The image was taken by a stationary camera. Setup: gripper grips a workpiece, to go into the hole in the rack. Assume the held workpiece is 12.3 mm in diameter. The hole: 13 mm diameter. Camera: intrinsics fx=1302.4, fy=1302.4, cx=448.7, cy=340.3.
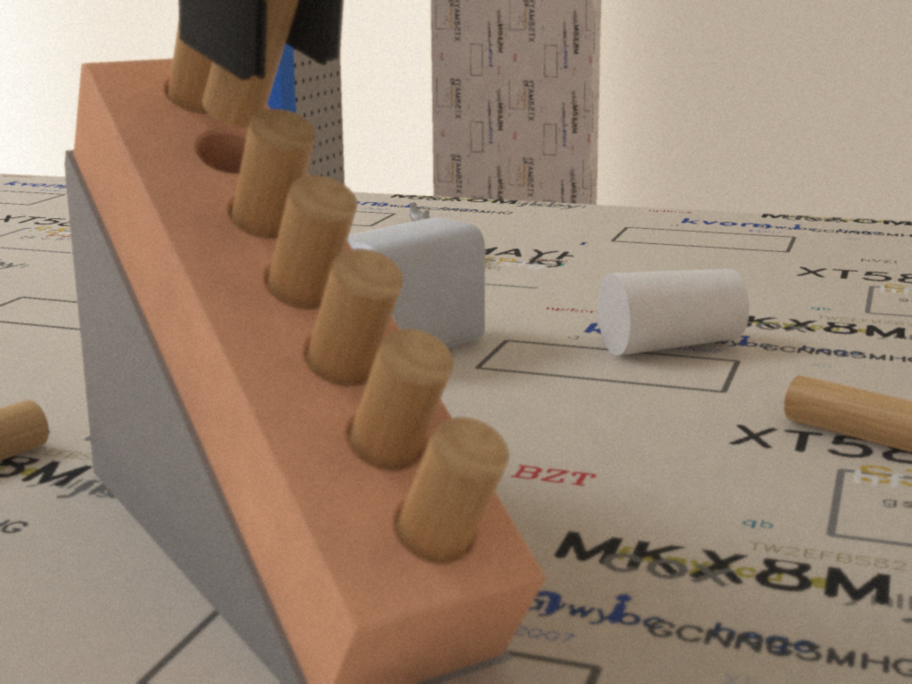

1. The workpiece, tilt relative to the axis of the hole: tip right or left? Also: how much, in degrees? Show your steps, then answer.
Tip at [232, 108]
10 mm back along its center line: [244, 66]
If it were straight, that would be at [240, 67]
The difference has a component of 3.9 px right
At about 5.24 px/mm, that's 3.9 / 5.24 = 0.7 mm
Its tail end leans asin(0.7 / 10) = 4° that way, so its tip points left
Answer: Left, 4°
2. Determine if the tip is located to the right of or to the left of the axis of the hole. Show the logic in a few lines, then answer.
Tip at [232, 108], hole at [229, 150]
Gap along the axis ≈ 10.1 mm
Pushed straight in, it lands at [225, 148]
Its miss has a component of 4.6 px left
Scale that way ≈ 4.97 px/mm
Offset = 4.6 / 4.97 = 0.9 mm
Answer: Left
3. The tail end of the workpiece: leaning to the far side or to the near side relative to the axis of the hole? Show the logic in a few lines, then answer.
If it were straight, the workpiece would be seen about 54° from end-on
It's seen about 58° from end-on
Its tail end leans 58 - 54 = 4° to the far side, so its tip points to the near side
Answer: Far side
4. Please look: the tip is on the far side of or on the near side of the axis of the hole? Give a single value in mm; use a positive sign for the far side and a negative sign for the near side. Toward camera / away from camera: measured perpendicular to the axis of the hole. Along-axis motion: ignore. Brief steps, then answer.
Tip at [232, 108], hole at [229, 150]
Gap along the axis ≈ 10.1 mm
Pushed straight in, it lands at [225, 148]
Its miss has a component of 1.9 px to the far side
Scale that way ≈ 3.01 px/mm
Offset = 1.9 / 3.01 = 0.6 mm
Answer: 0.6
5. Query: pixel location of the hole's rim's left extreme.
[197, 144]
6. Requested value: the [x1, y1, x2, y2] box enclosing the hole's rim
[197, 130, 261, 171]
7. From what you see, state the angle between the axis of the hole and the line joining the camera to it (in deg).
52°
